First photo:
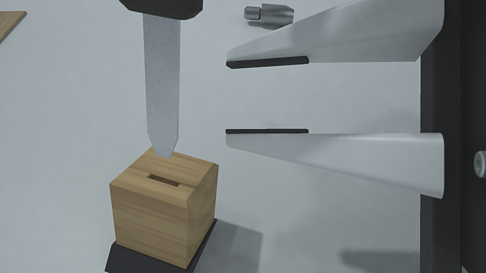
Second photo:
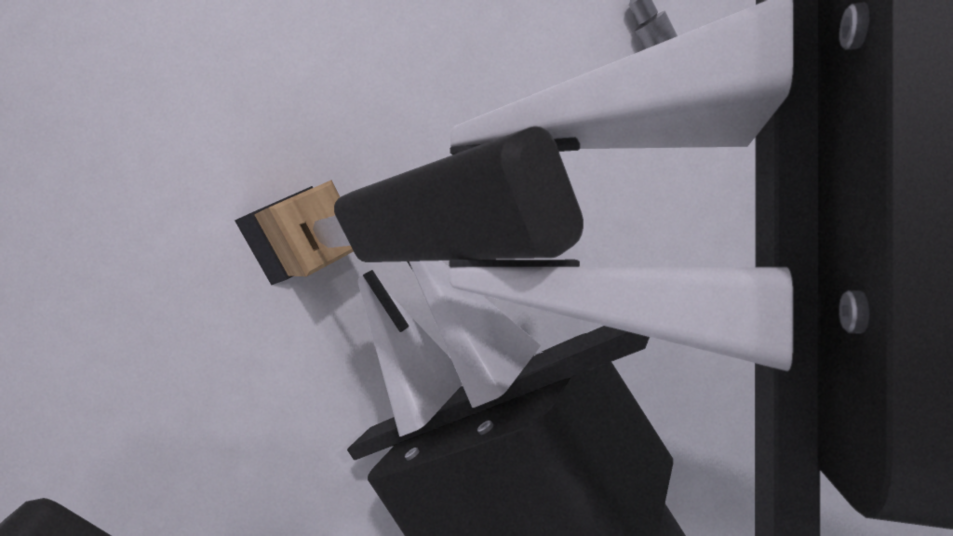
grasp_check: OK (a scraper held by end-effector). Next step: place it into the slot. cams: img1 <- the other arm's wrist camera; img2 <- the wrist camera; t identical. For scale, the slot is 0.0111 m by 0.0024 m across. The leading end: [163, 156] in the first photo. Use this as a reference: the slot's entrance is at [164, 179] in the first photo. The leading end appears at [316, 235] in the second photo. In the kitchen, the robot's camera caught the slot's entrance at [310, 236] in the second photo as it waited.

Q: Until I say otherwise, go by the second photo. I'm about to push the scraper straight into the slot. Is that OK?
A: Yes. It's lined up and straight, so push it straight in.
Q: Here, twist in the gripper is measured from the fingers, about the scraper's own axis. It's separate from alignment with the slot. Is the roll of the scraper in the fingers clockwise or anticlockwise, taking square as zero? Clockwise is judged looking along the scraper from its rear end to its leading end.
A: Anticlockwise
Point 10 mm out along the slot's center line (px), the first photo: [163, 154]
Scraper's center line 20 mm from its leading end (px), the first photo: [162, 99]
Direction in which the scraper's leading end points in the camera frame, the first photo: [-0.11, 0.86, 0.50]
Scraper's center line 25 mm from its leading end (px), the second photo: [339, 231]
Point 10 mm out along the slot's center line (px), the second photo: [317, 235]
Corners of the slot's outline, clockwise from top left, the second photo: [300, 224], [305, 222], [319, 248], [314, 251]
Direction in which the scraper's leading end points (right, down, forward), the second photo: [-0.55, 0.00, 0.84]
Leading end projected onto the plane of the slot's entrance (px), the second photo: [309, 236]
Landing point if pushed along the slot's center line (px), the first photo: [163, 179]
